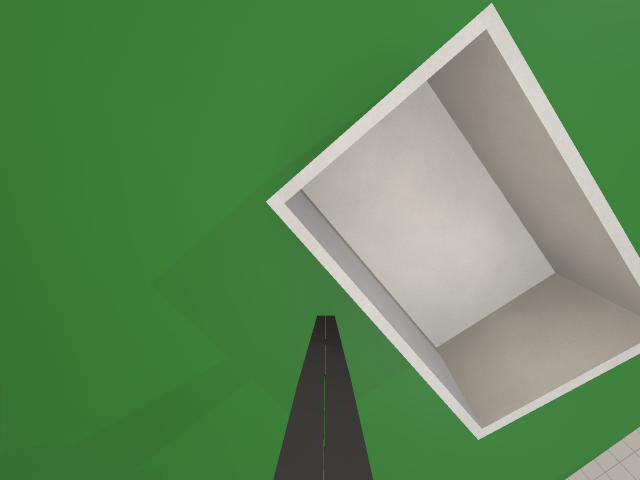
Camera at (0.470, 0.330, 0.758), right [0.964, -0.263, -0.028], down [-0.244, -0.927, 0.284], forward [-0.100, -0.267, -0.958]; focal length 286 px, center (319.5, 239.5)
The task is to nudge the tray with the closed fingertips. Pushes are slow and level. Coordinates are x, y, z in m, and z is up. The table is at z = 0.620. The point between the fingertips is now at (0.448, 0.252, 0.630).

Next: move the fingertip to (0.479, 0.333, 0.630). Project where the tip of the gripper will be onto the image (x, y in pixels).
(346, 143)

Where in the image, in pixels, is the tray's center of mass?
(445, 241)

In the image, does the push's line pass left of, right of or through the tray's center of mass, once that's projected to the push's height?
Left of it

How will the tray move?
It slides, and turns clockwise by about 25° (seen from above).
